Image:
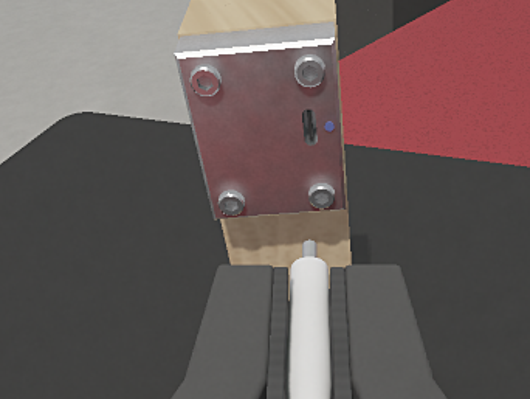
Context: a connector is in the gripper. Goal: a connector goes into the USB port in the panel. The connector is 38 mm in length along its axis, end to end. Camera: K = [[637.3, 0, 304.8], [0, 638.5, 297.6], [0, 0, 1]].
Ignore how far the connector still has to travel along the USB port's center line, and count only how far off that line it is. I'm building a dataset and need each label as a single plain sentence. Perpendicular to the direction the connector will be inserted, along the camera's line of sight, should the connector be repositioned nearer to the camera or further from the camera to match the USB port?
It should be repositioned nearer to the camera.

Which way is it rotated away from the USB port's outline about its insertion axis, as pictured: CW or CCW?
CW

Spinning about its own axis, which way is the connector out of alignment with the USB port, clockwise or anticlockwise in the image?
It's out clockwise.

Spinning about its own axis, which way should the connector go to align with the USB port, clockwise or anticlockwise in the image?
It should go anticlockwise.
